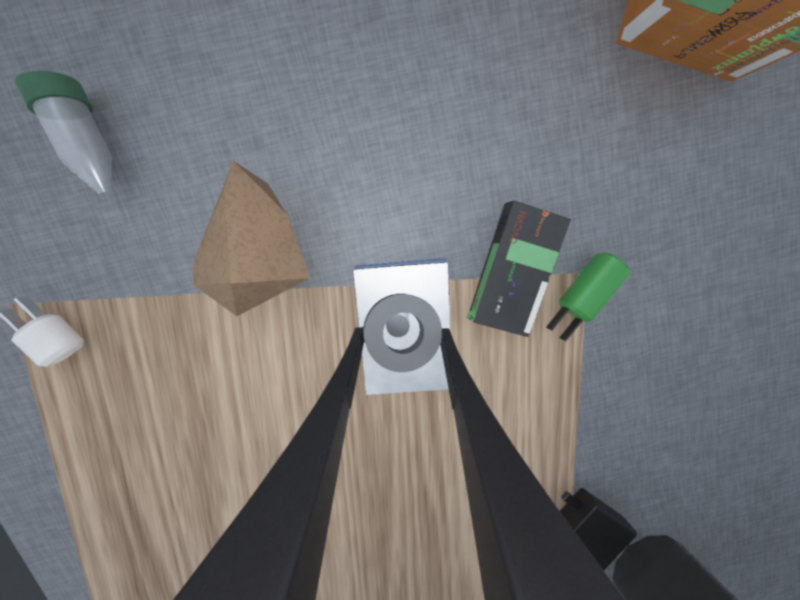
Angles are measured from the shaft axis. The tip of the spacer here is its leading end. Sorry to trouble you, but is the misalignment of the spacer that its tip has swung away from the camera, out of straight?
Yes
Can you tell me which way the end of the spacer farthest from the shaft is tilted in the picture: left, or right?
Right
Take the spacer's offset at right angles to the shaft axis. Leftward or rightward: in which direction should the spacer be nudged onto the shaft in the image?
Leftward
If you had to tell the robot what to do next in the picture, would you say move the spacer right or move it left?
I'd say move it left.
